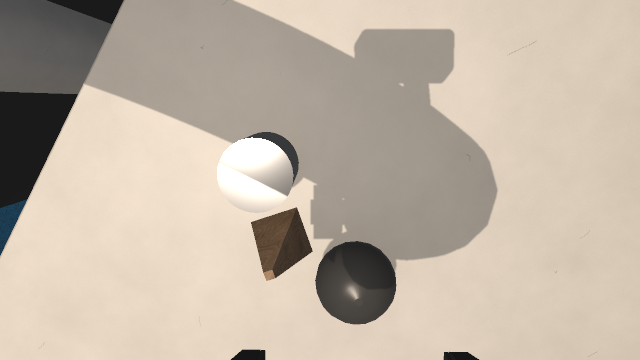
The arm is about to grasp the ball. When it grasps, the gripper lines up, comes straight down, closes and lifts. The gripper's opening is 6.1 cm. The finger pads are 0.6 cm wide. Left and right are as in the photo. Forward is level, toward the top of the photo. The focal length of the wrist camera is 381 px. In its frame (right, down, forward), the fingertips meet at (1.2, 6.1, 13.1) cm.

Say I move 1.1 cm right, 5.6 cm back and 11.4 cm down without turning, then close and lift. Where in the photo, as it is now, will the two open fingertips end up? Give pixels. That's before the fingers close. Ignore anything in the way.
(310, 320) and (402, 321)

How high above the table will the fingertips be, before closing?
3.1 cm

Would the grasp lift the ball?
No.

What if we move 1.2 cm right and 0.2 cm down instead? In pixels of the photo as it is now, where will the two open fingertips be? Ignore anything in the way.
(302, 353) and (476, 355)

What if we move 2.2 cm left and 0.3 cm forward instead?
(201, 349) and (378, 351)

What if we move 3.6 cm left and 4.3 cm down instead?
(201, 294) and (334, 296)

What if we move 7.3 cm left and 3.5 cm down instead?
(112, 303) and (251, 304)
